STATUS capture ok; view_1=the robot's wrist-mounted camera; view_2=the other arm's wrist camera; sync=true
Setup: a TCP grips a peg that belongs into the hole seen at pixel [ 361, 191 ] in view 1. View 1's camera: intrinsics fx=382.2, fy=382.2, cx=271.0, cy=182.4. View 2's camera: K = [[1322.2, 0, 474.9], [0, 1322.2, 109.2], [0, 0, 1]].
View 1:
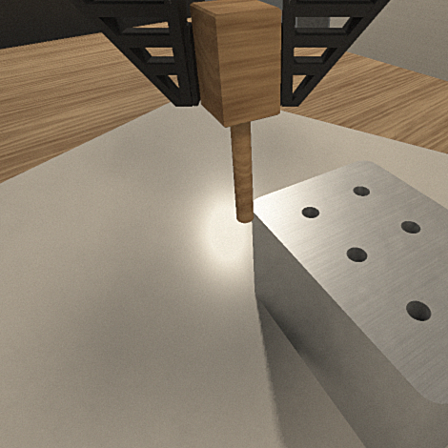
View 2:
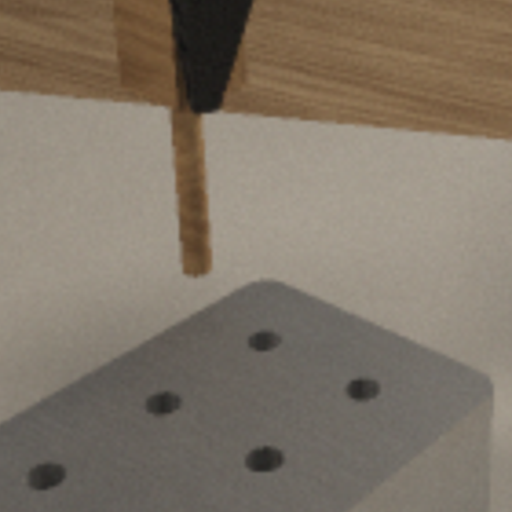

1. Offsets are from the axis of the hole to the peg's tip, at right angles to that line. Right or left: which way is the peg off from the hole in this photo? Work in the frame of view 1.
It's off to the left.

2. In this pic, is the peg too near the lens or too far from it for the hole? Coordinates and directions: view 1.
Too near
